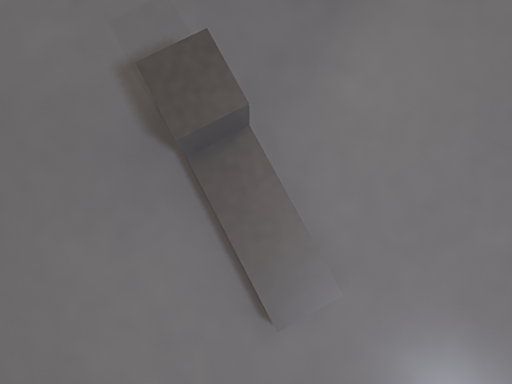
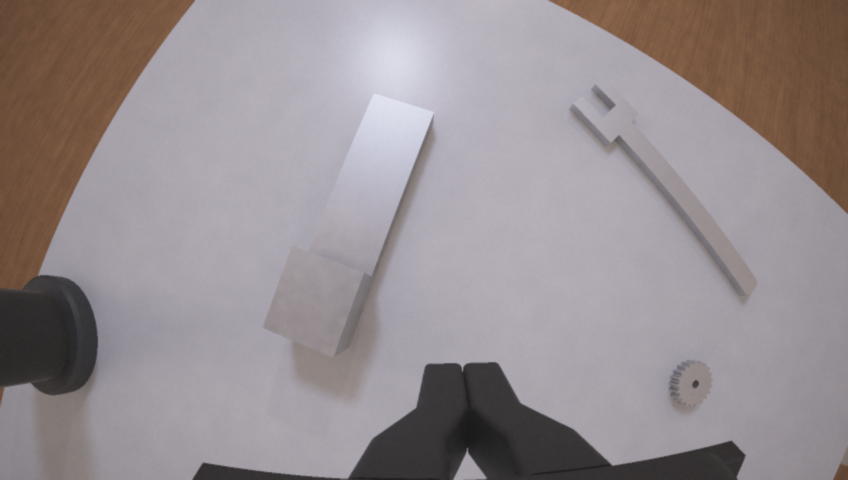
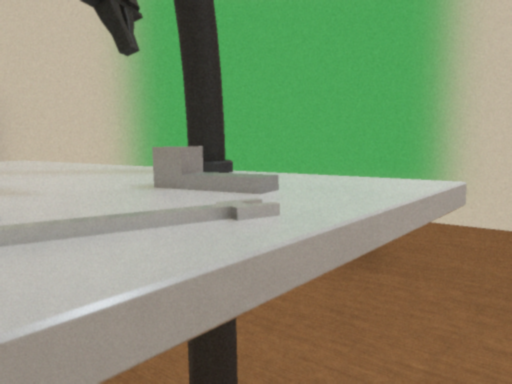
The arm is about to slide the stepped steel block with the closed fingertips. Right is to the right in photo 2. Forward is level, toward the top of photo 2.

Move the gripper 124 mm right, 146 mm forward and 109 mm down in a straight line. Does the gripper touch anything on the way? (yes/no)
no
